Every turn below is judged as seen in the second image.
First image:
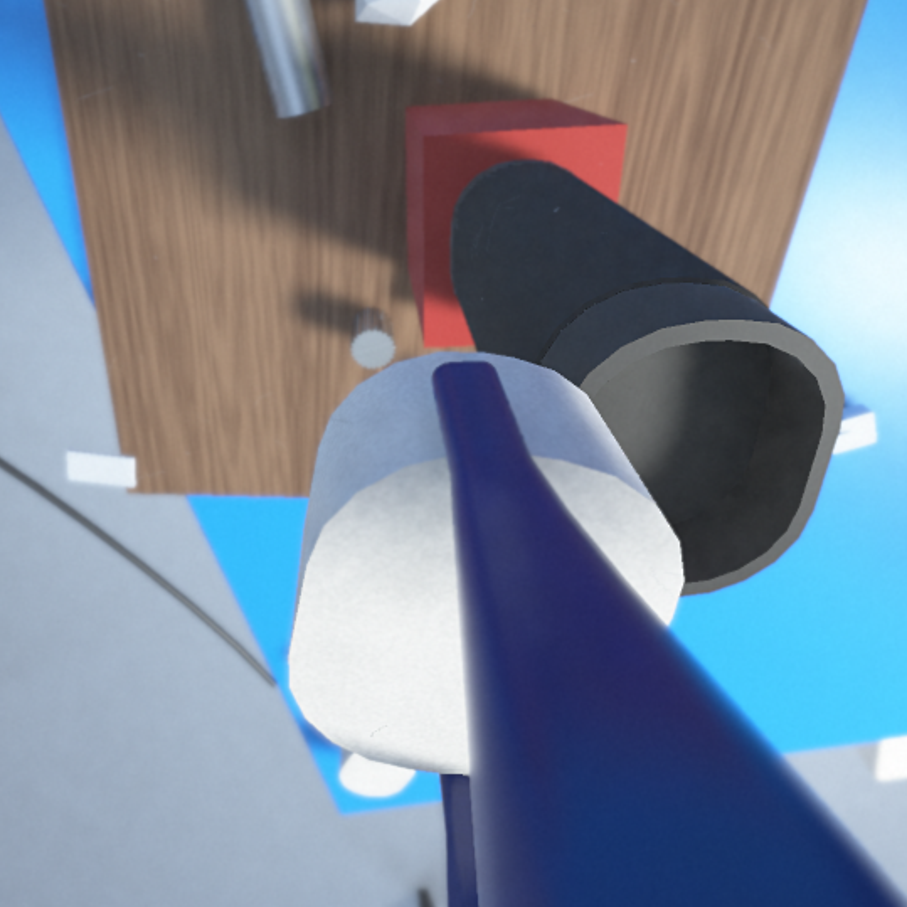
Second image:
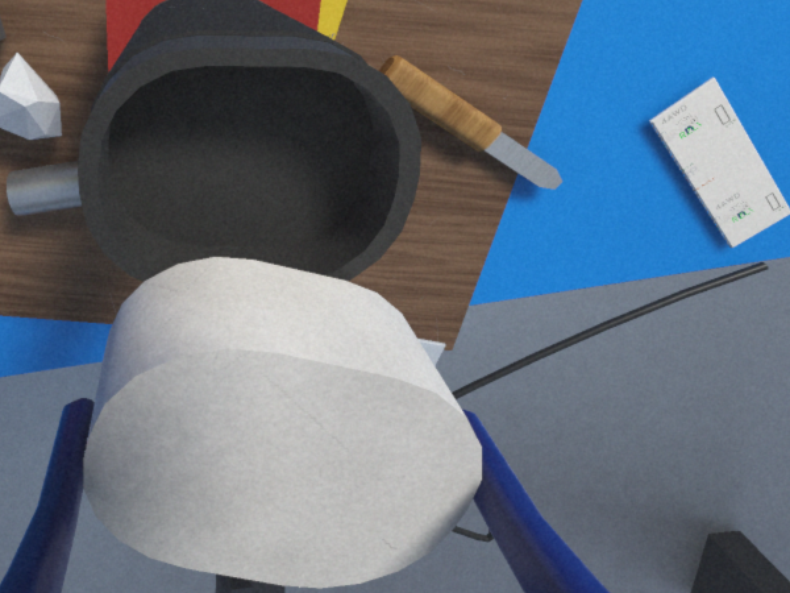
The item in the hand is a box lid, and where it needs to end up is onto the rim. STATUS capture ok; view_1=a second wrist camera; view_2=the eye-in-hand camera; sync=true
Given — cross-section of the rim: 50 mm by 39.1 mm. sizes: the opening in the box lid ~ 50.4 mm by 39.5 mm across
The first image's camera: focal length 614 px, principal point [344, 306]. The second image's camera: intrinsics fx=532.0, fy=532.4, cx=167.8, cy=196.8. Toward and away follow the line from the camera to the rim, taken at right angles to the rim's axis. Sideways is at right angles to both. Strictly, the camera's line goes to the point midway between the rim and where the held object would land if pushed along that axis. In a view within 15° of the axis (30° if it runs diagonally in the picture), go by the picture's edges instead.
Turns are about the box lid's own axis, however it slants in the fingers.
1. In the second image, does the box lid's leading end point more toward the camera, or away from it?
Away
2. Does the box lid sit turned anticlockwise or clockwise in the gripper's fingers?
Clockwise
